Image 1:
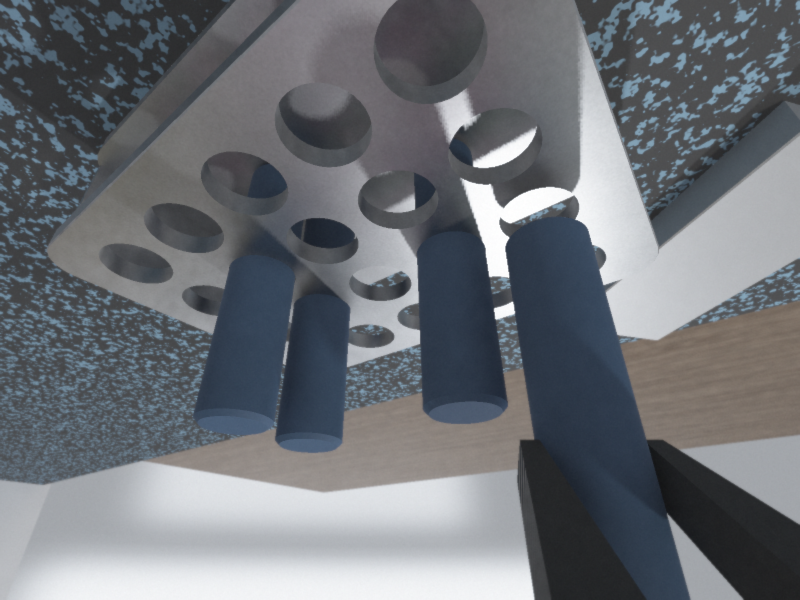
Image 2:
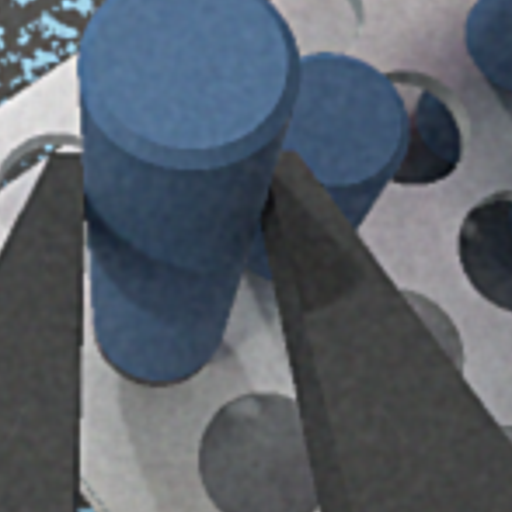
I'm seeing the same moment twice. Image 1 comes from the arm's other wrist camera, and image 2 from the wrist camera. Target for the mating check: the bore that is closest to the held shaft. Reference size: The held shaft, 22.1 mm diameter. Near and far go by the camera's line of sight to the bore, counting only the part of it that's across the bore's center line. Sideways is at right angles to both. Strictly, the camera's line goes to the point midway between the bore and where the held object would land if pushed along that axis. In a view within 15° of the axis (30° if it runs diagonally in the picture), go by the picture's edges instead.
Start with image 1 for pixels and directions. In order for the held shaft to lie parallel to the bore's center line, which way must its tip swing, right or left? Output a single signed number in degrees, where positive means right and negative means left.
-1
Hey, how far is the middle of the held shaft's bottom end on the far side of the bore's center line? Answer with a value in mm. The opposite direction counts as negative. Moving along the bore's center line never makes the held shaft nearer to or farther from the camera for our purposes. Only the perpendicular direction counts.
-0.8
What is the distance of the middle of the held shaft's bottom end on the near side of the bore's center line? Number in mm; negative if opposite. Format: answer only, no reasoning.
0.8
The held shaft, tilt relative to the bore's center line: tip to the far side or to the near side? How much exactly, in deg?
Near side, 3 degrees
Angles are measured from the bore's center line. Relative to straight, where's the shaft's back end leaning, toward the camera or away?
It's leaning away from the camera.
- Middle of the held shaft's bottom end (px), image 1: (545, 238)
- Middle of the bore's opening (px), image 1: (538, 216)
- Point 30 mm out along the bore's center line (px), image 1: (559, 305)
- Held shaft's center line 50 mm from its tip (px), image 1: (583, 421)
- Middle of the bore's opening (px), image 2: (156, 320)
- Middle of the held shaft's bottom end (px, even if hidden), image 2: (159, 315)
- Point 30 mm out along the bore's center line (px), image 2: (163, 281)
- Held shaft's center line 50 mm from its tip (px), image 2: (170, 217)
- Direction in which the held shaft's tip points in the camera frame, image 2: [0.00, 0.44, 0.90]
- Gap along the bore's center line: 9.1 mm
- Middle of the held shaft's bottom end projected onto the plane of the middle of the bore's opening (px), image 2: (157, 326)
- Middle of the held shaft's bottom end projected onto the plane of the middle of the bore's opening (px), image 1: (539, 214)
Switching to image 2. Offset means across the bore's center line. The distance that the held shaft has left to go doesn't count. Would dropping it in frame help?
No
